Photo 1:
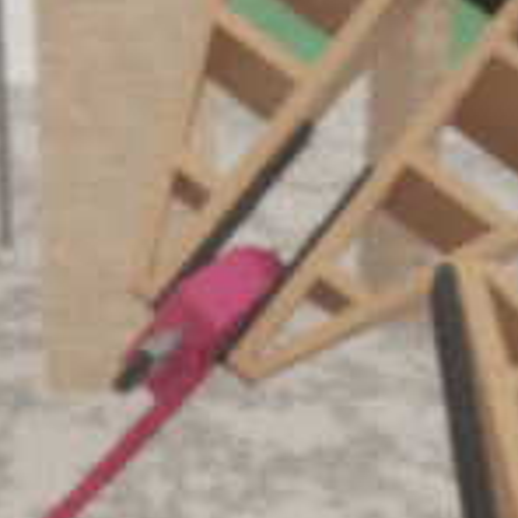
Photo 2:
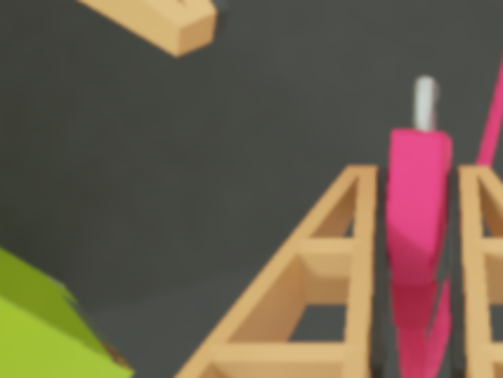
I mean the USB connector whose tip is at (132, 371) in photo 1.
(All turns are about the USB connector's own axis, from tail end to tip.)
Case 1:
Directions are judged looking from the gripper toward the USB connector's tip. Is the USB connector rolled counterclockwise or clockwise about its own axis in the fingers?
Counterclockwise
